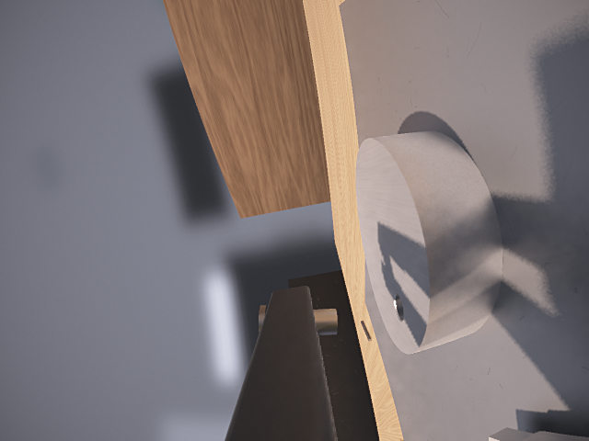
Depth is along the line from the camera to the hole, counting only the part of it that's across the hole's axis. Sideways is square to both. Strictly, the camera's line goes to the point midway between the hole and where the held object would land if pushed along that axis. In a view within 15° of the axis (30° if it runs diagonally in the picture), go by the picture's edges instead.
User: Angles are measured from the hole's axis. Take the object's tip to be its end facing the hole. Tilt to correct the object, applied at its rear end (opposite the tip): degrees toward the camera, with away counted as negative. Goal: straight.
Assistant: -6°
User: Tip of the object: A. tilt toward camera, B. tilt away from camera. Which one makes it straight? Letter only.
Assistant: A
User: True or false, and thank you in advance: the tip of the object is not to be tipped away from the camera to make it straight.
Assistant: True
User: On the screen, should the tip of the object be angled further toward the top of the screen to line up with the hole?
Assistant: Yes
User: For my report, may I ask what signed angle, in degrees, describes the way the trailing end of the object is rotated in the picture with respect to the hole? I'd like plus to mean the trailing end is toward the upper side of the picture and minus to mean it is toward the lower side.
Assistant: +8°
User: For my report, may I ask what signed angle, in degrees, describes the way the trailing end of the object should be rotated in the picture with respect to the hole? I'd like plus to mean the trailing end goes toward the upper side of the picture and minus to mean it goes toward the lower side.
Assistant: -8°
